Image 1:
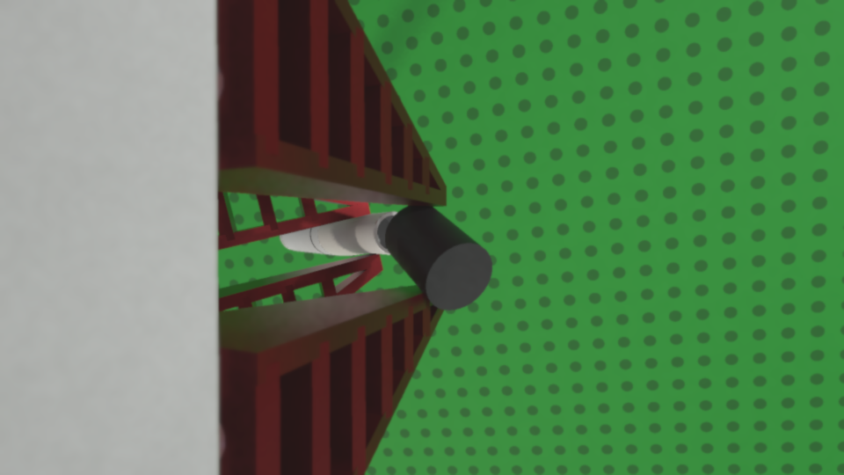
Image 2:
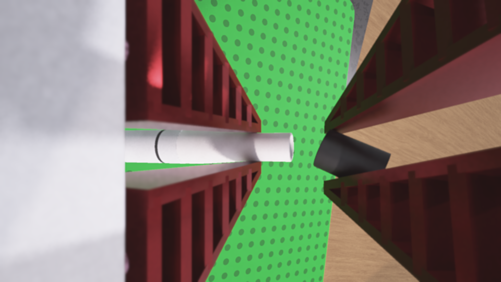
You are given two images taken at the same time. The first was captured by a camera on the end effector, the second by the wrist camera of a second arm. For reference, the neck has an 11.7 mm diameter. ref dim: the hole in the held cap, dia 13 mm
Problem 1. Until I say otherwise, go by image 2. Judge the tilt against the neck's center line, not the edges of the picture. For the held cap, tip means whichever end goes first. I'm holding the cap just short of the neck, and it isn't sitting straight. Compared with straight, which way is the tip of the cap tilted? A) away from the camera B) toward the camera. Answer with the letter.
A
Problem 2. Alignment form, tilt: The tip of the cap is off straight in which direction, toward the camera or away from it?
The tip is off straight by 5° away from the camera.
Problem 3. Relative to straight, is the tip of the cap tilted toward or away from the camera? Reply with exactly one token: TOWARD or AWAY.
AWAY
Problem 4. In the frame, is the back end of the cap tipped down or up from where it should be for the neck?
down
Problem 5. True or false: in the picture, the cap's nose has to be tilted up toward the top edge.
False
